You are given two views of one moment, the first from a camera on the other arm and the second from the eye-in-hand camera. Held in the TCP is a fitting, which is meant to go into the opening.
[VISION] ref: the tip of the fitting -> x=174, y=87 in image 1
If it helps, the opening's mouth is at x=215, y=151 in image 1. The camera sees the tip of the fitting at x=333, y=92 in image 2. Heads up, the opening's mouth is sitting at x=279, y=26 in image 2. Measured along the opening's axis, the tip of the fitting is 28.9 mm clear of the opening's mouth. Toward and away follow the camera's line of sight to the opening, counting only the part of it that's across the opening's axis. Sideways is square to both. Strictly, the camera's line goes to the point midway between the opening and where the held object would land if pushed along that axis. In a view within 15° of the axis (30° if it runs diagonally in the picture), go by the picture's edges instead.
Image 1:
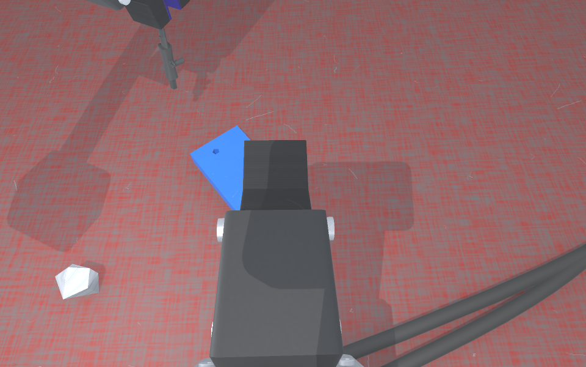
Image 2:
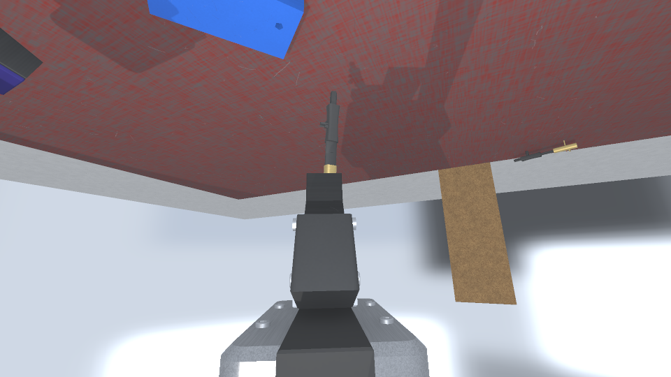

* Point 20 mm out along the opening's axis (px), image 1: x=208, y=128
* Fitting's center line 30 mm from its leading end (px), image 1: x=163, y=37
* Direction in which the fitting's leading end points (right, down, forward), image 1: [-0.07, 0.57, 0.82]
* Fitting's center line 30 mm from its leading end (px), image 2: x=331, y=150
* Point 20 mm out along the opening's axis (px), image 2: x=277, y=60
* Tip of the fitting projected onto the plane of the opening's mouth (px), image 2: x=332, y=44
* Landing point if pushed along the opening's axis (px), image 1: x=188, y=122
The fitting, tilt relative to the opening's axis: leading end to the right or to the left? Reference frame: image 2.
Right
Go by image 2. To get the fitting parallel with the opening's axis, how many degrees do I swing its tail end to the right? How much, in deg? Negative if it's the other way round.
3
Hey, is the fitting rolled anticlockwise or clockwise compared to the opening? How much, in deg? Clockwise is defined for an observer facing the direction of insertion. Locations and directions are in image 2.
Can't tell exactly from this view: somewhere between 24° clockwise and 14° anticlockwise. I'd look again from closer, or from another side.
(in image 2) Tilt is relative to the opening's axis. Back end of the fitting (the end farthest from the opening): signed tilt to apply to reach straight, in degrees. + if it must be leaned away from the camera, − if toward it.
-6°
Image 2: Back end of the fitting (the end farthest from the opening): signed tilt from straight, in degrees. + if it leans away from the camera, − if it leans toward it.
6°
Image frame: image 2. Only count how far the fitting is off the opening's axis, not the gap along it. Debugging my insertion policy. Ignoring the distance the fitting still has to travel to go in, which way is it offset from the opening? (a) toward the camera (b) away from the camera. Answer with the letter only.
b
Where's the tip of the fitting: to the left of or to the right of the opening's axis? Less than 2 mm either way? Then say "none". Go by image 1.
Left
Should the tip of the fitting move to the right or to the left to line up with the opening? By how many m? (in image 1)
Right, 0.0094 m
